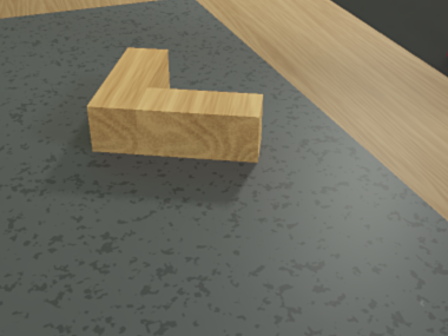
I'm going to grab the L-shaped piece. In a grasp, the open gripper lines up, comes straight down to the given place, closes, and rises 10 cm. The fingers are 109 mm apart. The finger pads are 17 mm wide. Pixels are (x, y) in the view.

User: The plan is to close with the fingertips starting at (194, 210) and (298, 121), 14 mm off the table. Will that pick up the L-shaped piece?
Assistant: No
